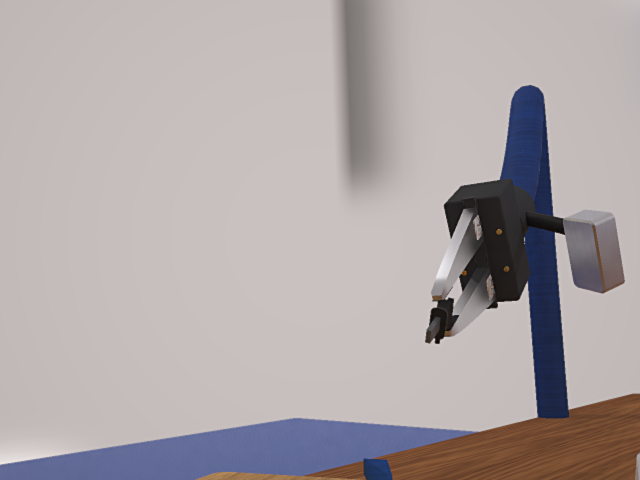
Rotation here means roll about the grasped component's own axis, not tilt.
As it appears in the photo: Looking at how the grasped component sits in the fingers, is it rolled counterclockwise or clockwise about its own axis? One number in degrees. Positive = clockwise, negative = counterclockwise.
+19
